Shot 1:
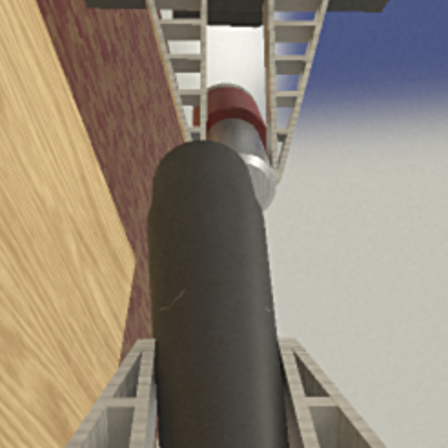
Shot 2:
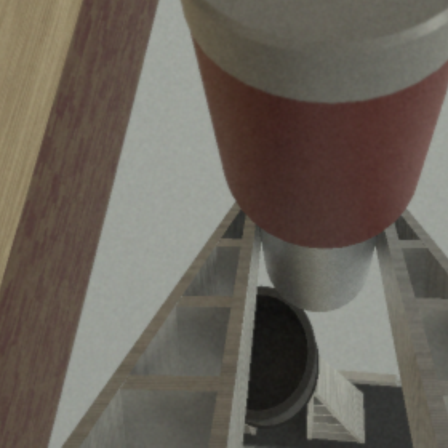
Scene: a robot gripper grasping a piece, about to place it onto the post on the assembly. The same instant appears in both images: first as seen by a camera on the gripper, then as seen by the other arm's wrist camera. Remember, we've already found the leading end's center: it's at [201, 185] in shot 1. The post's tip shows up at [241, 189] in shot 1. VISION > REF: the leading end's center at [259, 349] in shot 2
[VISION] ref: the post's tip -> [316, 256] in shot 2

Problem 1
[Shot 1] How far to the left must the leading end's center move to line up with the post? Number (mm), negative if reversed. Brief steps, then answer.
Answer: Leading end at [201, 185], post at [241, 189]
Gap along the axis ≈ 24.9 mm
Pushed straight on, it lands at [199, 153]
Its miss has a component of 36.2 px to the left
Scale that way ≈ 3.42 px/mm
Offset = 36.2 / 3.42 = 10.6 mm
Final answer: -10.6
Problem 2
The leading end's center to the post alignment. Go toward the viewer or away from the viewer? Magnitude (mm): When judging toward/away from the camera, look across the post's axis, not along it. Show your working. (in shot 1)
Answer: Shot 1: leading end at [201, 185], post at [241, 189]
Shot 2: leading end at [259, 349], post at [316, 256]
Let g be the gap along the axis, d the offset away from shot 1's camera, and s the offset to the right in shot 1
s ≈ -10.6 mm
In shot 1 it looks -3.2 mm out along the axis: 0.38 g + 0.92 d + 0.07 s = -3.2
In shot 2 it looks 19.0 mm out along the axis: 0.32 g - 0.94 d + 0.1 s = 19.0
Solving: g = 24.8 mm, d = -12.9 mm
Final answer: 12.9 mm away
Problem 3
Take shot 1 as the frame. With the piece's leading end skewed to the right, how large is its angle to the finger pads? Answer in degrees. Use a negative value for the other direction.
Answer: -1
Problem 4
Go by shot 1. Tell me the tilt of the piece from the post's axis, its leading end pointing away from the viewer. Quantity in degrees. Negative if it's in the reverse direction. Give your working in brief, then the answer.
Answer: Leading end at [201, 185]
50 mm back along its center line: [212, 309]
If it were straight, that would be at [208, 289]
The difference has a component of 20.6 px away from the viewer
At about 5.09 px/mm, that's 20.6 / 5.09 = 4.0 mm
Its rear end leans asin(4.0 / 50) = 5° that way, so its leading end points toward the viewer
Final answer: -5
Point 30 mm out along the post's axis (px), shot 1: [252, 234]
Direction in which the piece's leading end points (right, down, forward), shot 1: [0.01, -0.32, 0.95]
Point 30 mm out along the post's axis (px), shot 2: [315, 301]
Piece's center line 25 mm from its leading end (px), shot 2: [267, 363]
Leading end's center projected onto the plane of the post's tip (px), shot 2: [250, 318]
